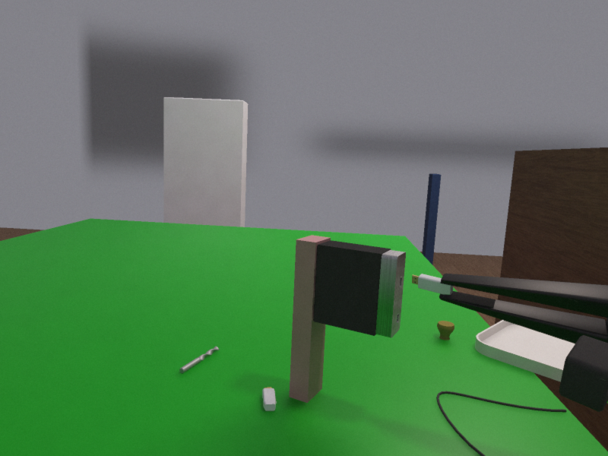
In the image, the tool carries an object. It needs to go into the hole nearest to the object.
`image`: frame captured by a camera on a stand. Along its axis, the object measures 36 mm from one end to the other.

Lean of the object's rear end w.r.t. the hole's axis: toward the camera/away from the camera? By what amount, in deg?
Toward, 8°

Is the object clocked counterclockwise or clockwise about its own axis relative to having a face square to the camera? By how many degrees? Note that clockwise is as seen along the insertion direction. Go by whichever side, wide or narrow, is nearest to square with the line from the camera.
Unclear from this view: probably between 8° counterclockwise and 59° counterclockwise. I'd look again from closer, or from another side.

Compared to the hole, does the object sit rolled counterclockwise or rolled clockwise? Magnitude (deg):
Unclear from this view: probably between 16° clockwise and 34° counterclockwise. I'd look again from closer, or from another side.

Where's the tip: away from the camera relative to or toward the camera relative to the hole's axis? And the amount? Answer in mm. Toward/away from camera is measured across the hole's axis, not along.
Can't tell exactly from this view: somewhere between 7.0 mm toward and 8.0 mm away. I'd look again from closer, or from another side.
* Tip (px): [412, 279]
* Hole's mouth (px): [400, 282]
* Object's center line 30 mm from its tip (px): [445, 287]
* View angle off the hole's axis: 75°
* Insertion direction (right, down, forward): [-0.88, -0.11, 0.46]
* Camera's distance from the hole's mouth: 42.1 cm
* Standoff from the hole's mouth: 9.9 mm
